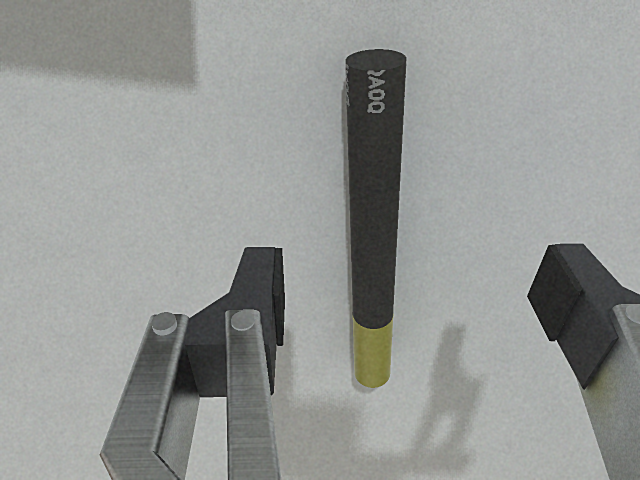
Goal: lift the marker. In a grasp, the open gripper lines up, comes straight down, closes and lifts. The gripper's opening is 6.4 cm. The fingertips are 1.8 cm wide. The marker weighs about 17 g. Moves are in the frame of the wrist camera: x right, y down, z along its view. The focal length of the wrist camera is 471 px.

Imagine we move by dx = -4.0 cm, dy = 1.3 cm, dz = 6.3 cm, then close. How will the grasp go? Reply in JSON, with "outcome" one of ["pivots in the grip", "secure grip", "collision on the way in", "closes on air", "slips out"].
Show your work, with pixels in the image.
Open fingertips: (191, 297) and (358, 294)
Their height above the table: 0.7 cm
Way in: a finger hits the marker at (375, 327).
Answer: {"outcome": "collision on the way in"}

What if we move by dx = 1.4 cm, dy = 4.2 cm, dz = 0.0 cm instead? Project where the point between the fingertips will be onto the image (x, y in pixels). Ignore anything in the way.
(466, 437)

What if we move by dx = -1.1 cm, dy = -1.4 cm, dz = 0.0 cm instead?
(365, 215)

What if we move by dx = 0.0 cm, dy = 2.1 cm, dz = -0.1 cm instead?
(413, 358)
